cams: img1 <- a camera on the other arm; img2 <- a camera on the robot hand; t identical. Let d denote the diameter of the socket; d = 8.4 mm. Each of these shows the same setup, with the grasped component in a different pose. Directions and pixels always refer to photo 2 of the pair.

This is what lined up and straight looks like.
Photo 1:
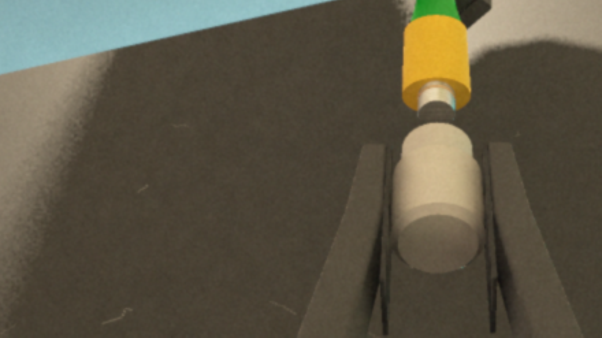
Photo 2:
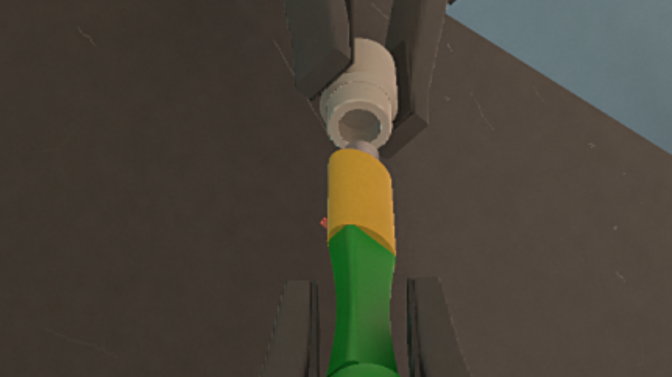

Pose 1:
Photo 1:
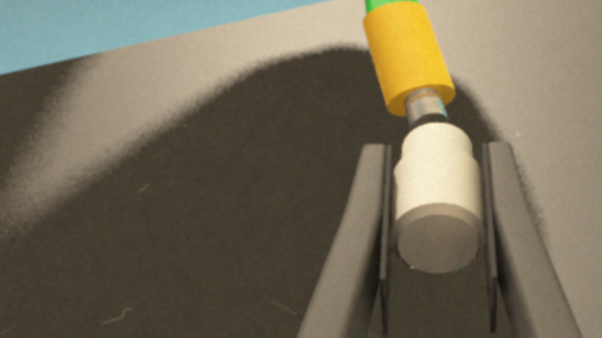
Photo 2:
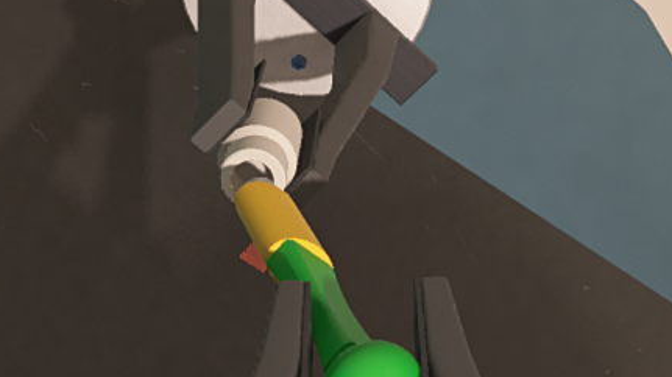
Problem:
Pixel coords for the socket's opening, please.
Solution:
[252, 179]

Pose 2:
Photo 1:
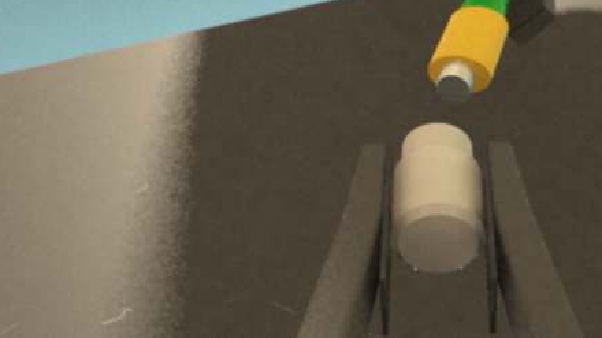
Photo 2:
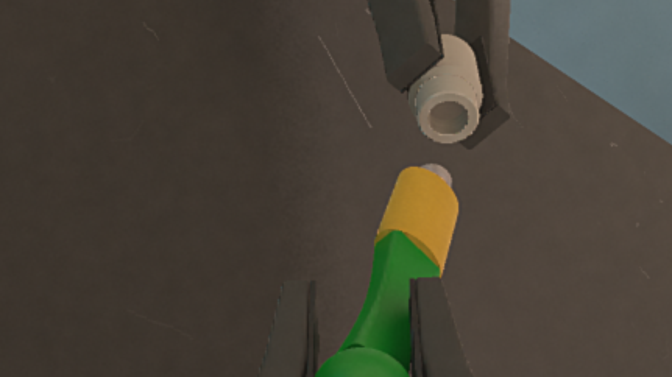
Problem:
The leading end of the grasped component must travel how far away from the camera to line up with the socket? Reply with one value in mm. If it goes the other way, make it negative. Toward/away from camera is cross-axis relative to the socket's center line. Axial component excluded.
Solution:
1
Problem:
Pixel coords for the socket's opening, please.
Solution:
[448, 118]

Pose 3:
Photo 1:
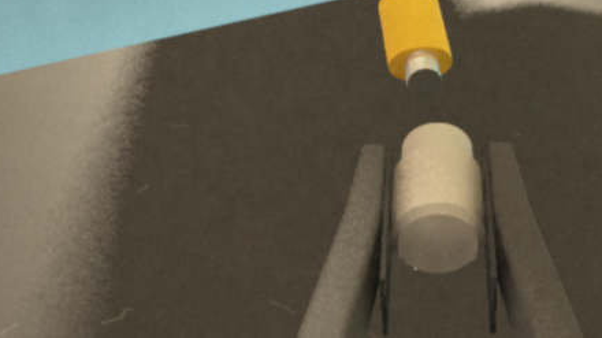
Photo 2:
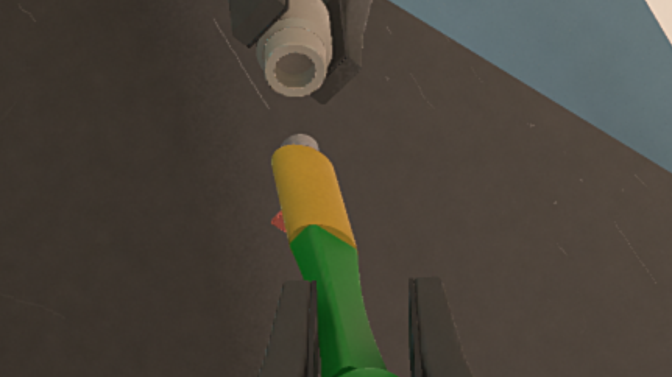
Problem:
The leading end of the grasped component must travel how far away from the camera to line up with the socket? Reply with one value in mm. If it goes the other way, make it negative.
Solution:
-3
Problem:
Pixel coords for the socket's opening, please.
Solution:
[295, 70]

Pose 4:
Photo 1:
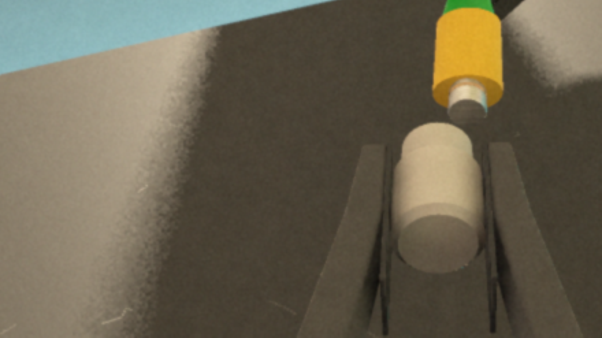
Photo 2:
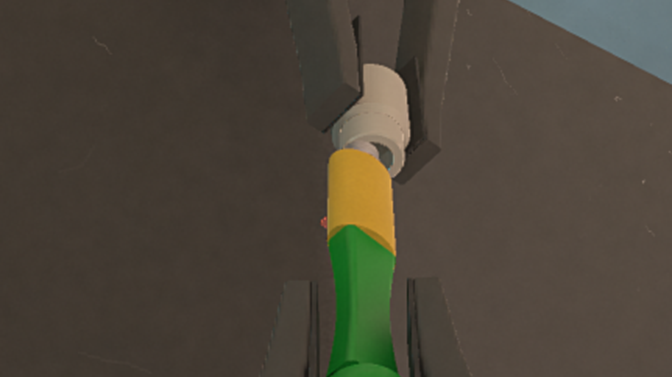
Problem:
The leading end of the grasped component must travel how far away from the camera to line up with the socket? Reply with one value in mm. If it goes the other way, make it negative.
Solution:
6
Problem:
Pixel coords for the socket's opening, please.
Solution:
[372, 159]
